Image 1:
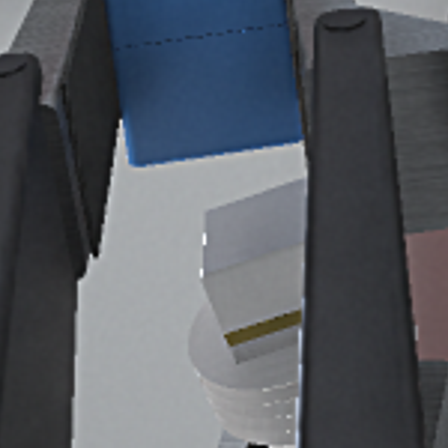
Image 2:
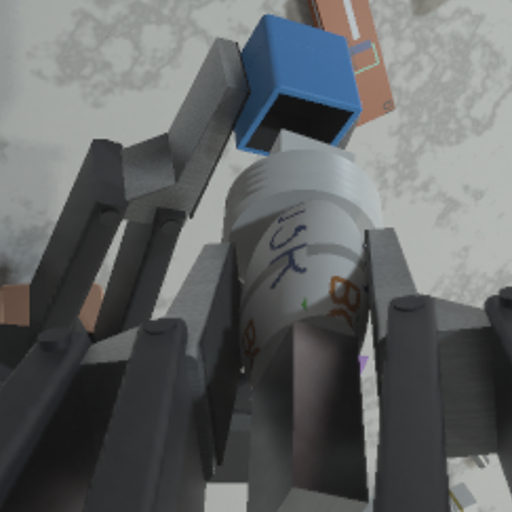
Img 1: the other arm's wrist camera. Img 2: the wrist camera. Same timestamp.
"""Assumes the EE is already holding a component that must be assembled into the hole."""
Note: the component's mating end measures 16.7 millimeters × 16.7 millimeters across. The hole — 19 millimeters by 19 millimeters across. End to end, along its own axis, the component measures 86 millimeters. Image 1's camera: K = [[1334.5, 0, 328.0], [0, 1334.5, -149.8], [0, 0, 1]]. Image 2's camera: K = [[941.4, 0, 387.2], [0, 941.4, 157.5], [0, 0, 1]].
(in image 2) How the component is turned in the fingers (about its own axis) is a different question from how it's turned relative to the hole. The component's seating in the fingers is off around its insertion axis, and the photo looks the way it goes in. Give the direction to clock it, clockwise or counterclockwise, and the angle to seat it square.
counterclockwise, 28.4°

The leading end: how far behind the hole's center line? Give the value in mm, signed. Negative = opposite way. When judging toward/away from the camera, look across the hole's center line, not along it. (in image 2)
-5.5

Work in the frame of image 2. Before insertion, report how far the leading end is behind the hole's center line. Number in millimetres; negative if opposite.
-5.5

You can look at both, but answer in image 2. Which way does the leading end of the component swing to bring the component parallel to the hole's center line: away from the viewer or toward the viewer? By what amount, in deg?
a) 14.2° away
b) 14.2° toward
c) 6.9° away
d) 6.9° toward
b

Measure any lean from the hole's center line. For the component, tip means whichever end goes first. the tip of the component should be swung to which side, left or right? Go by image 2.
left

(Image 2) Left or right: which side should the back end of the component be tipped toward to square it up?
Right
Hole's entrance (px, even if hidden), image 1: (217, 127)
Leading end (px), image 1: (257, 223)
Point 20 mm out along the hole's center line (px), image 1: (237, 267)
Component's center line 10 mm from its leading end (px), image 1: (280, 281)
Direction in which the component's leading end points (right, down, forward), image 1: [-0.32, -0.90, -0.29]
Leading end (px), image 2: (303, 168)
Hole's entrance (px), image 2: (299, 129)
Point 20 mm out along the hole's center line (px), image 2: (310, 197)
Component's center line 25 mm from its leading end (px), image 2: (303, 246)
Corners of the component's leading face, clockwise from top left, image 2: (282, 129), (351, 152), (322, 205), (255, 184)
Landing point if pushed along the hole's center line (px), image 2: (294, 114)
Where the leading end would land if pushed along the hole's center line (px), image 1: (241, 113)
